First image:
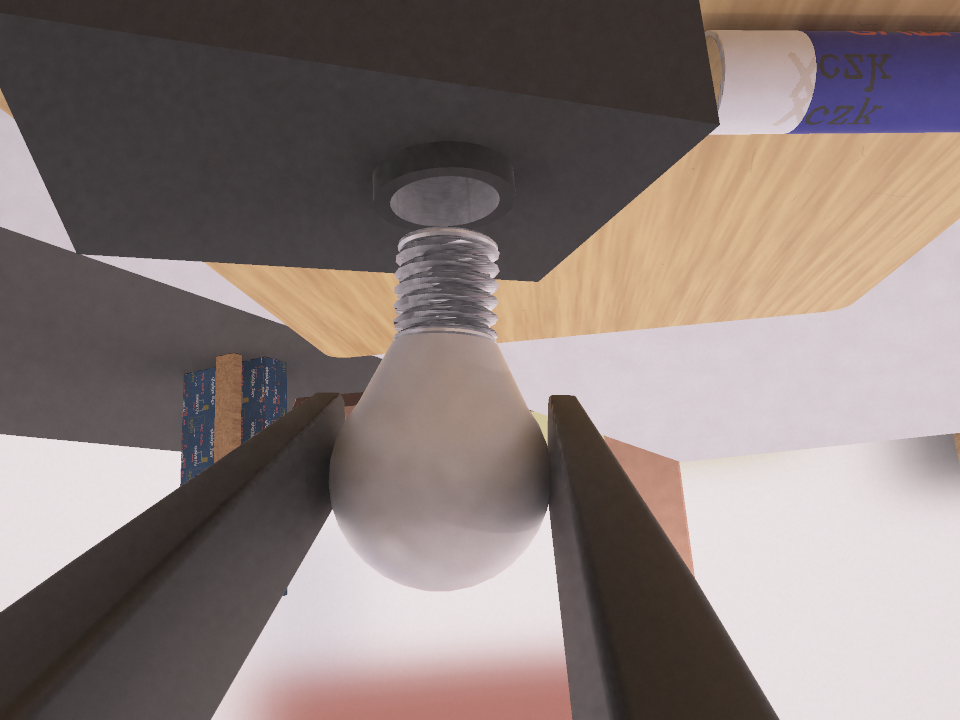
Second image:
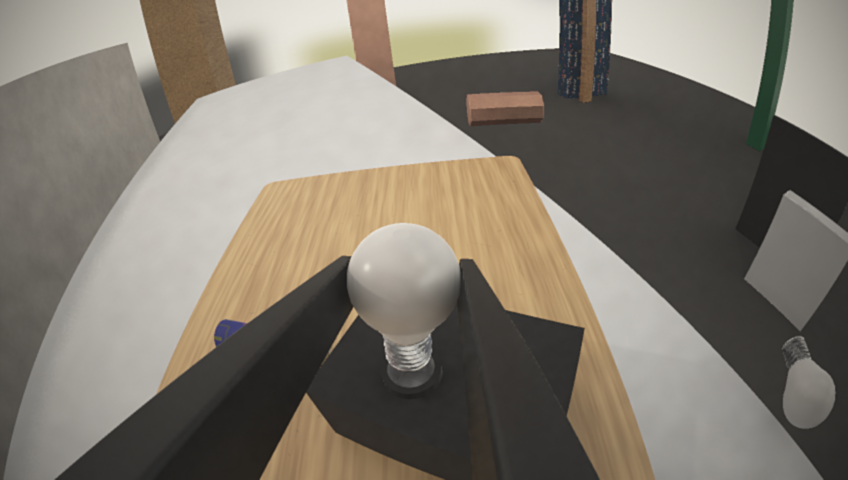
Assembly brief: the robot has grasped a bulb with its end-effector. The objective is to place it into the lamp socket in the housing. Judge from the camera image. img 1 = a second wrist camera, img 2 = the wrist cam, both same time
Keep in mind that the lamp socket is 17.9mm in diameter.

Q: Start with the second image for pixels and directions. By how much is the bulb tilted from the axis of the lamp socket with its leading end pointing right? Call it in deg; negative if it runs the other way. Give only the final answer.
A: -5
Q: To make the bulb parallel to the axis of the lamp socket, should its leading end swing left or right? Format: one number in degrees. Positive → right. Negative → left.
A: 5
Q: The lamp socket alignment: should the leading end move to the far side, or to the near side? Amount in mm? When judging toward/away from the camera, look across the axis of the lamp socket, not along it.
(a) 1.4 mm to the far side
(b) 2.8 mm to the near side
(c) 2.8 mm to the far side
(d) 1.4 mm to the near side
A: d
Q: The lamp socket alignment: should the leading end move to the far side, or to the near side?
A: near side
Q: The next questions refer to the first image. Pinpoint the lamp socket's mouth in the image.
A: (445, 203)
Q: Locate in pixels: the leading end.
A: (448, 245)
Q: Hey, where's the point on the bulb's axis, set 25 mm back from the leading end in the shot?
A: (443, 396)
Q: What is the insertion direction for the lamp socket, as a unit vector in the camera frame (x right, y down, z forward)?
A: [-0.07, -0.97, 0.24]
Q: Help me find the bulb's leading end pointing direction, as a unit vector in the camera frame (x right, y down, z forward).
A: [0.02, -0.98, 0.21]
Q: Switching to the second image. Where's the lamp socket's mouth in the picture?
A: (410, 367)
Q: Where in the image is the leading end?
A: (408, 354)
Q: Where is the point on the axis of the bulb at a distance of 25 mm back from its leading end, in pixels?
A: (405, 308)
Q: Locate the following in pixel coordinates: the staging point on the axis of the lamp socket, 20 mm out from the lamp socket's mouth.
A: (403, 335)
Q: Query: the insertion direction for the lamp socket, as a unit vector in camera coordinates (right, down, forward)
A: [0.10, 0.78, 0.61]
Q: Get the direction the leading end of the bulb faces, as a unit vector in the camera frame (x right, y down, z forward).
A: [0.01, 0.80, 0.60]
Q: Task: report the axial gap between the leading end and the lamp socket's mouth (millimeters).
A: 6.8
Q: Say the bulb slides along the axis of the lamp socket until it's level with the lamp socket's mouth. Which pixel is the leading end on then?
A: (411, 363)
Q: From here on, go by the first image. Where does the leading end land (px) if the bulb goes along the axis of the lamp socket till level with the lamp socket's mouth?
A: (445, 206)
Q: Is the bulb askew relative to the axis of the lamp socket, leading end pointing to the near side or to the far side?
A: near side
